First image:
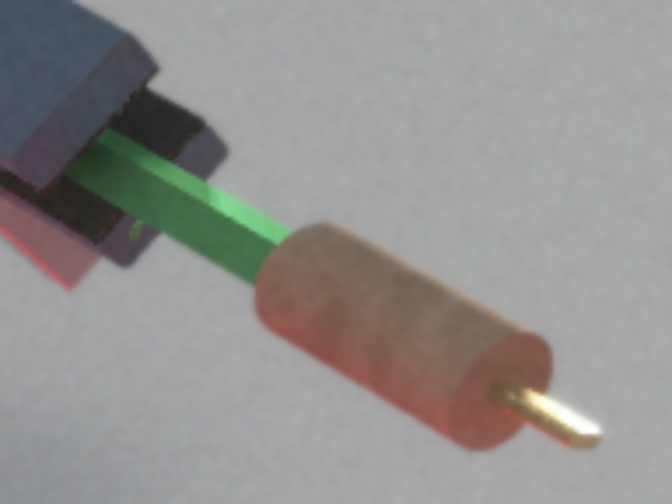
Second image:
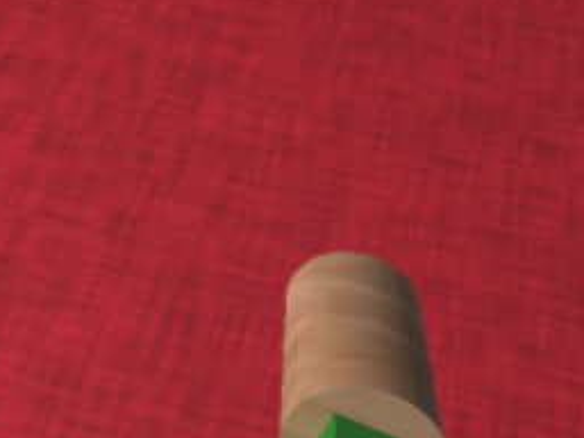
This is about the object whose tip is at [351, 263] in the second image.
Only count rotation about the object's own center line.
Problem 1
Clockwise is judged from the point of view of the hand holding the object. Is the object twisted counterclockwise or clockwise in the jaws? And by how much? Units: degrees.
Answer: 26° clockwise
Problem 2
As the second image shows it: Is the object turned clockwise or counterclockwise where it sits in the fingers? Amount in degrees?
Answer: 26° clockwise
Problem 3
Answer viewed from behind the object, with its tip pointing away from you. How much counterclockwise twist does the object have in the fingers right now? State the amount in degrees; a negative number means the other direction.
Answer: -26
